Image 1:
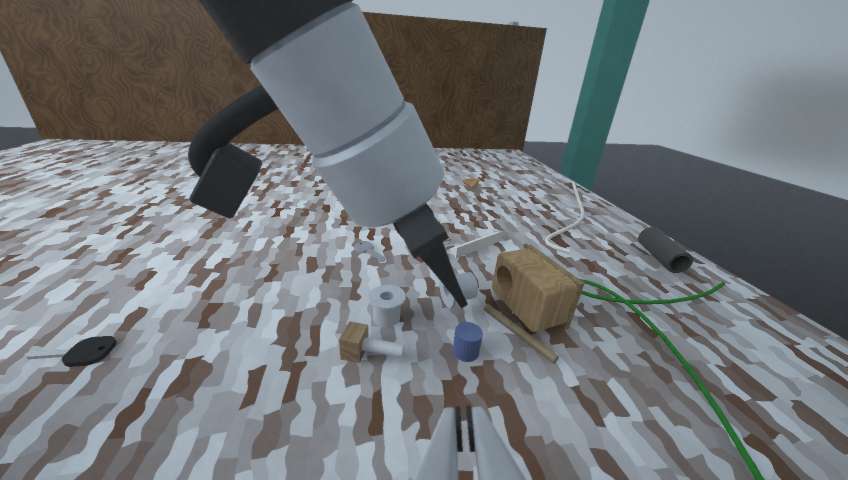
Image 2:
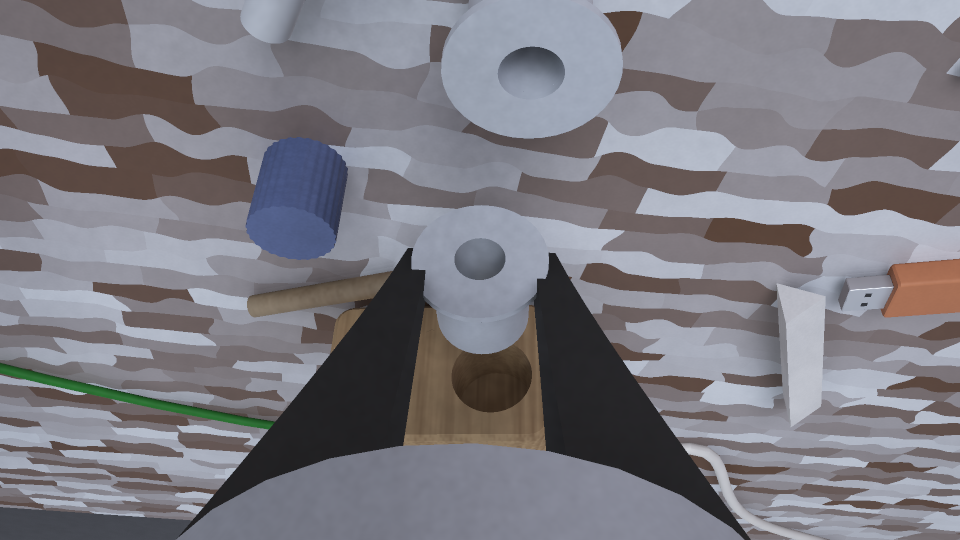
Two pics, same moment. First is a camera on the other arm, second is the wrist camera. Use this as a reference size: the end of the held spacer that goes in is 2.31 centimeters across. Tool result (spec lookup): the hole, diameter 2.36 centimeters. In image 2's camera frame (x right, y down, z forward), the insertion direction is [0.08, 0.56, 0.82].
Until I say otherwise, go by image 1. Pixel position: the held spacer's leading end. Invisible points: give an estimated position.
(471, 285)
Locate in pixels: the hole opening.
(504, 278)
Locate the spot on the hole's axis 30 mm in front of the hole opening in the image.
(476, 284)
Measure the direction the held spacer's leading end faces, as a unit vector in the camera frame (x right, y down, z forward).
[0.94, -0.11, 0.32]
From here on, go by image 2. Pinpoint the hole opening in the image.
(491, 374)
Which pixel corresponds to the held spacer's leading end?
(482, 313)
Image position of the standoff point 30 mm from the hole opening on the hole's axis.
(483, 322)
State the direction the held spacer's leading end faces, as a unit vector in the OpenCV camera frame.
[0.03, 0.56, 0.82]
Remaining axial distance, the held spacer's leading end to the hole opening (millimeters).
34.6 mm
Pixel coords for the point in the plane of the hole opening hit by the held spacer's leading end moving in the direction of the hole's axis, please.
(491, 374)
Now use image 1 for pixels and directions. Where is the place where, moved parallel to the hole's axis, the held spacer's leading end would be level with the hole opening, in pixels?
(504, 278)
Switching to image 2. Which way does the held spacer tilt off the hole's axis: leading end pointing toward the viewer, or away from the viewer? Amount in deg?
away, 0.4°
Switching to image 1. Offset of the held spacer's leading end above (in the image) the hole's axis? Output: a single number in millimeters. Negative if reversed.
0.0
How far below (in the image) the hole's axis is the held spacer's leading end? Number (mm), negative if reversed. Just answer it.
0.0
